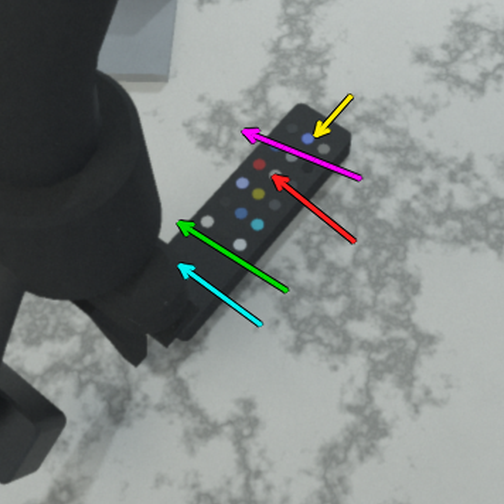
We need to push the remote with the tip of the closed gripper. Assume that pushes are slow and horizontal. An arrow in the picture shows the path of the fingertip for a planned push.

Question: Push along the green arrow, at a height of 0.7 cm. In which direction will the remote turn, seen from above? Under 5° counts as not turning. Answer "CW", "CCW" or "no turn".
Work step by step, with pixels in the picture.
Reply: The push goes from (285, 290) to (180, 223).
In the picture, it goes mostly left.
The center of mass is at (246, 215).
The push's line passes below the center of mass.
Pushing left, below the center of mass, turns it clockwise.
Answer: CW
